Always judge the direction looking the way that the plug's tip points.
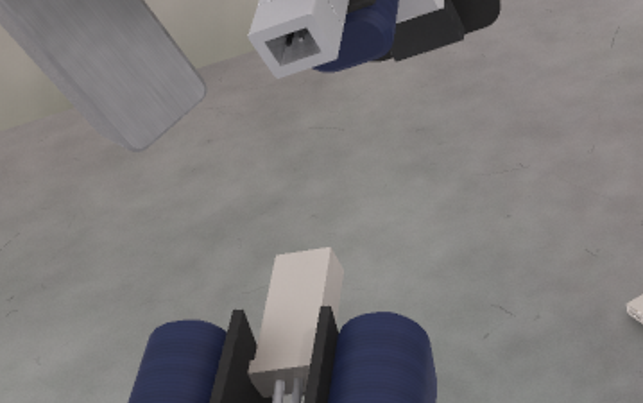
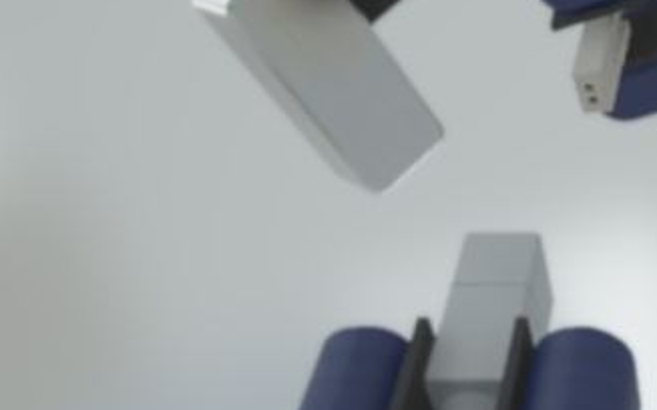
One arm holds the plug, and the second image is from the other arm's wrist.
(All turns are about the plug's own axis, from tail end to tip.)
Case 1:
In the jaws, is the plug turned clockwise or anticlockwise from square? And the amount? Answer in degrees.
Anticlockwise, 10°

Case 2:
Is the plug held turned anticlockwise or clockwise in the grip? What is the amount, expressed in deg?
Anticlockwise, 10°
